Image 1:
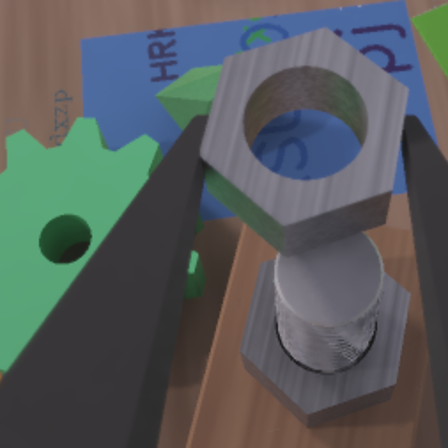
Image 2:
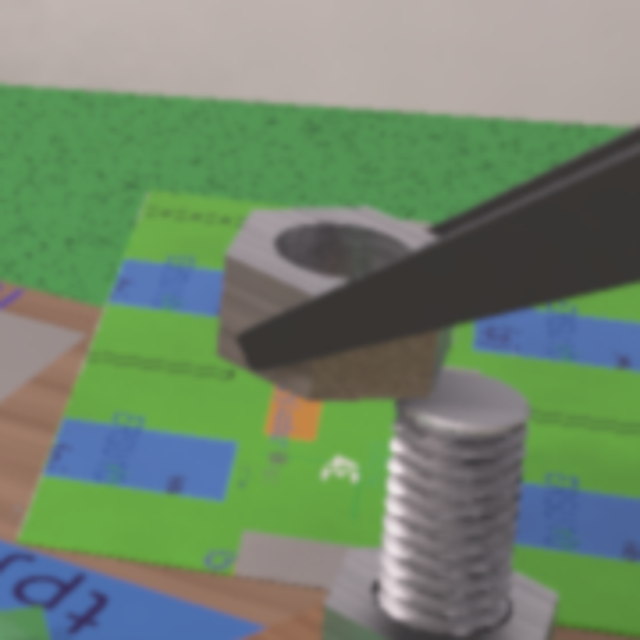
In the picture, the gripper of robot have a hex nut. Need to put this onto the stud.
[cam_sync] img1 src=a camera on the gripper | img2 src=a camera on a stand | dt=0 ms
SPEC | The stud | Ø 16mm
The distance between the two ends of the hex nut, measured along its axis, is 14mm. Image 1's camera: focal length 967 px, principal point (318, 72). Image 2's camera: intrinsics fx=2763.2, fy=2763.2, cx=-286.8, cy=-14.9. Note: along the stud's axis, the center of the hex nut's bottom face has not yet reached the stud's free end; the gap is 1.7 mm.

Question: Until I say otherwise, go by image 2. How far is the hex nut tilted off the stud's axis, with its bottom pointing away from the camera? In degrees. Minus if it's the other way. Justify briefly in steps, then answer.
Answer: If it were straight, the hex nut would be seen about 65° from end-on
It's seen about 65° from end-on
Its upper end leans 65 - 65 = 0°
Final answer: 0

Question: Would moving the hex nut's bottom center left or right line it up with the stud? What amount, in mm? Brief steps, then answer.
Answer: Bottom at (333, 353), stud at (463, 397)
Gap along the axis ≈ 1.7 mm
Pushed straight on, it lands at (332, 365)
Its miss has a component of 133.7 px left
Scale that way ≈ 8.58 px/mm
Offset = 133.7 / 8.58 = 15.6 mm
Final answer: right, 15.6 mm

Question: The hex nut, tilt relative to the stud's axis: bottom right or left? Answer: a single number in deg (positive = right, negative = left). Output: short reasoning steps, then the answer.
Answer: Bottom at (333, 353)
10 mm back along its center line: (341, 278)
If it were straight, that would be at (340, 277)
The difference has a component of 1.3 px right
At about 8.52 px/mm, that's 1.3 / 8.52 = 0.2 mm
Its upper end leans asin(0.2 / 10) = 1° that way, so its bottom points left
Final answer: -1

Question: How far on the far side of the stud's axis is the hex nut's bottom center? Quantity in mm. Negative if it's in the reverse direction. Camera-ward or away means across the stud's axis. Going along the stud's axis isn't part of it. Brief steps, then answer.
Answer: Image 2: bottom at (333, 353), stud at (463, 397)
Image 1: bottom at (306, 161), stud at (329, 270)
Let g be the gap along the axis, d the offset away from image 2's camera, and s the offset to the right in image 2
s ≈ -15.6 mm
In image 2 it looks 3.1 mm out along the axis: 0.9 g + 0.43 d + 0.01 s = 3.1
In image 1 it looks -4.3 mm across the axis (right is positive): 0.86 d + 0.5 s = -4.3
Solving: g = 1.7 mm, d = 4.1 mm
Final answer: +4.1

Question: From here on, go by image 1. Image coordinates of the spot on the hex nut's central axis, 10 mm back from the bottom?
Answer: (305, 132)

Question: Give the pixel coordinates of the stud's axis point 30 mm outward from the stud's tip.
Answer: (333, 188)

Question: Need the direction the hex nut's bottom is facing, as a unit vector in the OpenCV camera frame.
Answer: [-0.01, 0.47, 0.88]

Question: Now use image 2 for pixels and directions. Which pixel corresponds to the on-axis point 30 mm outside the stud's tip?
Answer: (488, 162)

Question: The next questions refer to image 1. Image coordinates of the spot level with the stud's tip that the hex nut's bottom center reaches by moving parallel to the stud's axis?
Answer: (306, 165)
